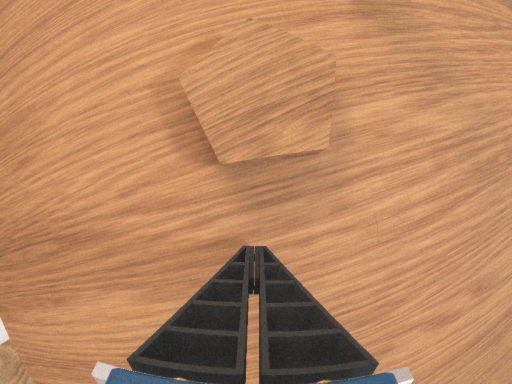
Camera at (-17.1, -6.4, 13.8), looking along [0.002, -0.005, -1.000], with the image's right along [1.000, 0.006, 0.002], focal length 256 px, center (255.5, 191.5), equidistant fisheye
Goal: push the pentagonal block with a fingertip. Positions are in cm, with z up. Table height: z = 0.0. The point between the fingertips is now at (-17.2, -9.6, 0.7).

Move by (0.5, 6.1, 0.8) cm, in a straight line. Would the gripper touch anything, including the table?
Yes
